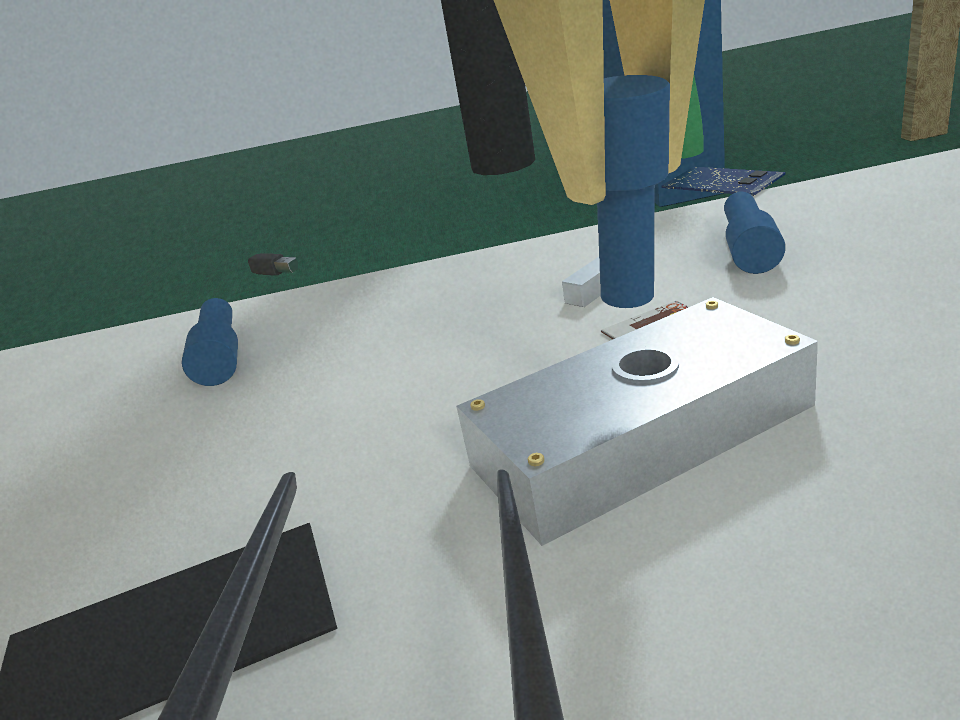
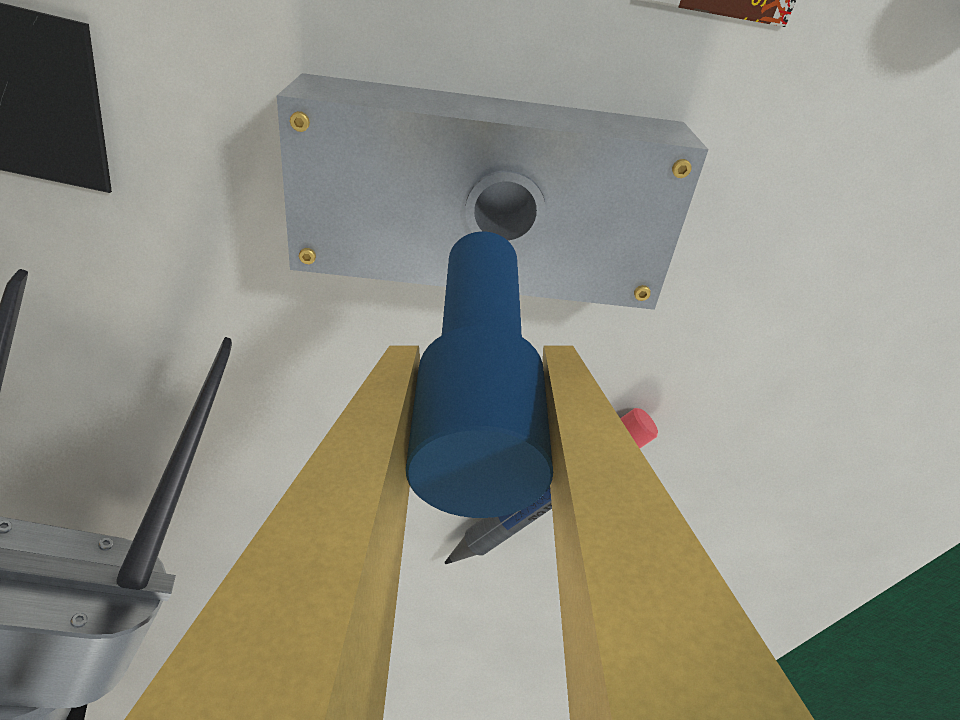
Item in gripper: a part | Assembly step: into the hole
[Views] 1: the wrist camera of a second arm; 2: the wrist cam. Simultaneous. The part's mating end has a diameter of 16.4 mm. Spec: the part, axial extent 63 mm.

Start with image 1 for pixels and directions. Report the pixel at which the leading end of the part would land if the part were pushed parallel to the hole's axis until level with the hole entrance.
(634, 370)
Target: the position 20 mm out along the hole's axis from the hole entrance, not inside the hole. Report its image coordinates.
(640, 308)
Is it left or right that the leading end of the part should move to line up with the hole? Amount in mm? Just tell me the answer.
3.7 mm right
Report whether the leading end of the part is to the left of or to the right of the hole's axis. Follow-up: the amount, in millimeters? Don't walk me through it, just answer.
3.7 mm left
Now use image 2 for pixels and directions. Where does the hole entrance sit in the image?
(505, 211)
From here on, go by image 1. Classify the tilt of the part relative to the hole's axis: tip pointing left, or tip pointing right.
left
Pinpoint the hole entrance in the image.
(645, 362)
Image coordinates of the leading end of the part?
(627, 294)
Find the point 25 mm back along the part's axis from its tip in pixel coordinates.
(625, 220)
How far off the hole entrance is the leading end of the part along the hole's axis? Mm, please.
27.4 mm
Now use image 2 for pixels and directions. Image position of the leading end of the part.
(482, 261)
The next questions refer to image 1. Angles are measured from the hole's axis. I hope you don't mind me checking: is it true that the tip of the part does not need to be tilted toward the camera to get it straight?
No
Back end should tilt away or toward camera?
away
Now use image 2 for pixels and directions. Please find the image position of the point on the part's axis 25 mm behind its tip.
(481, 327)
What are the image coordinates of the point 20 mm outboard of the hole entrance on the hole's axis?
(506, 244)
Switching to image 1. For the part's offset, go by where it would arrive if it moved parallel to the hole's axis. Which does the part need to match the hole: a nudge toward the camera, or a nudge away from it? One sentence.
It needs a nudge away from the camera.
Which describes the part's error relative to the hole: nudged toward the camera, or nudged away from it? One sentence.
It's nudged toward the camera.
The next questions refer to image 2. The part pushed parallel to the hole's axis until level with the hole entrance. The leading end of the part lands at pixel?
(484, 215)
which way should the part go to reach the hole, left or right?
right
